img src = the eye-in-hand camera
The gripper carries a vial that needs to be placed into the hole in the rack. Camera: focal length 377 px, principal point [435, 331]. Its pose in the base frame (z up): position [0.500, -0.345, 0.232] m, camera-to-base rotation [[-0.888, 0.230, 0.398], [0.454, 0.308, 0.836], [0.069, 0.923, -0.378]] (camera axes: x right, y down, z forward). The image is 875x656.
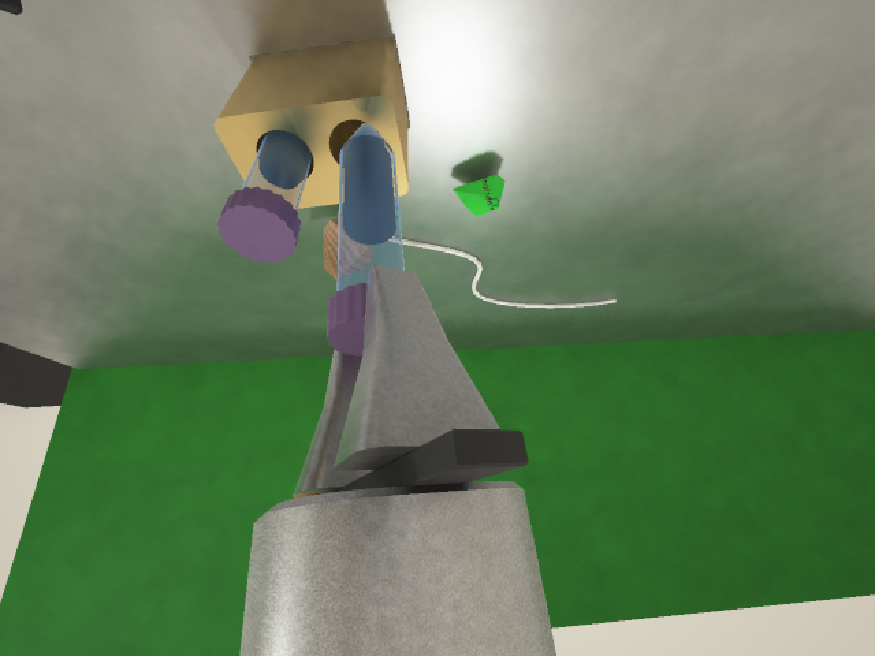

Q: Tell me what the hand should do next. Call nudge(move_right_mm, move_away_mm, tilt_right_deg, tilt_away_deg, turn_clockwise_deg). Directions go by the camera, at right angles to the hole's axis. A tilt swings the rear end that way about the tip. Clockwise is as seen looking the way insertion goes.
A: nudge(-3.1, 13.7, -6, -7, 0)
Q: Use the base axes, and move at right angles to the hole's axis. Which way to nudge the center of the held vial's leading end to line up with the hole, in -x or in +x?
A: +x
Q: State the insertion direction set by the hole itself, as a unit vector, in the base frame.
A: [0.09, 0.22, -0.97]
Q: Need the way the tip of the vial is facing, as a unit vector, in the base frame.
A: [0.07, 0.07, -1.00]
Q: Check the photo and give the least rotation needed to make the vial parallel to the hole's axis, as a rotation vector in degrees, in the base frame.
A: [9, -1, 1]
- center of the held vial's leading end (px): [367, 128]
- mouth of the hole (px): [357, 148]
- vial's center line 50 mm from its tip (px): [369, 210]
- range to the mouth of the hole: 20.8 cm
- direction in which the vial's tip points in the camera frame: [-0.10, -0.88, 0.46]
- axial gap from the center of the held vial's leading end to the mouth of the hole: 0.7 cm
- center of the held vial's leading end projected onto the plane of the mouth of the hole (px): [367, 121]
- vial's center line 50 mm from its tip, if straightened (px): [358, 194]
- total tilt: 9°
